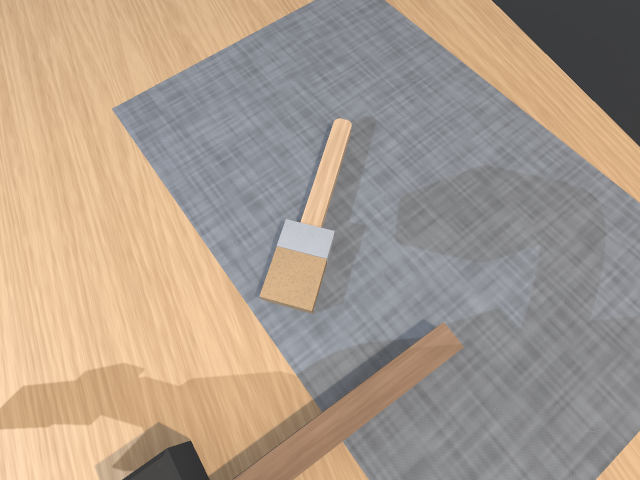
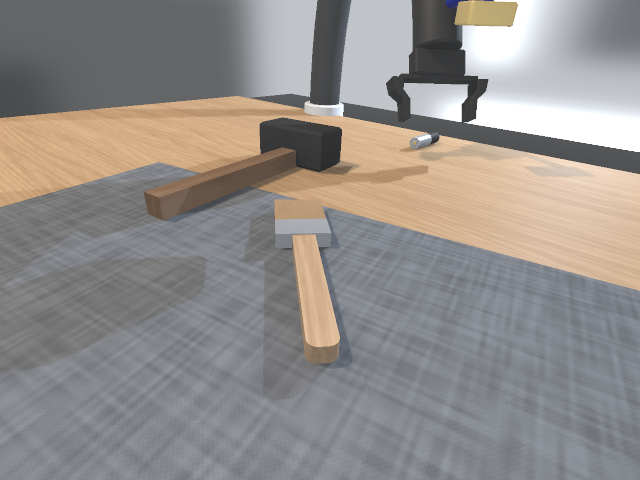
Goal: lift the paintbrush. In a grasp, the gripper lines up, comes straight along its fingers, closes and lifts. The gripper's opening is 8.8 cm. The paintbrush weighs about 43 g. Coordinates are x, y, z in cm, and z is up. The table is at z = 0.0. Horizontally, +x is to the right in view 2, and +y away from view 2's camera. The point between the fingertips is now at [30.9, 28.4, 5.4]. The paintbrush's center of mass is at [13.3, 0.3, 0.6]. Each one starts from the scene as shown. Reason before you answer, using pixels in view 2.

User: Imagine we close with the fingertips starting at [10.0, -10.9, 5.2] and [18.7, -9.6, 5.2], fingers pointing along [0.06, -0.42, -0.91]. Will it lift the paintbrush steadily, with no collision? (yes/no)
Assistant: Open fingertips: [224, 276] and [410, 267]
Their height above the table: 5.2 cm
Way in: clear.
Between the pads: nothing. They close 3.9 cm short of it.
Answer: no

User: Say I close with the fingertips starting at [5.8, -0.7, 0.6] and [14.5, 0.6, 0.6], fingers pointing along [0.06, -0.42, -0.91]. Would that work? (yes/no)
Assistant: Open fingertips: [204, 247] and [320, 242]
Their height above the table: 0.6 cm
Way in: a finger hits the paintbrush at [327, 226].
Answer: no
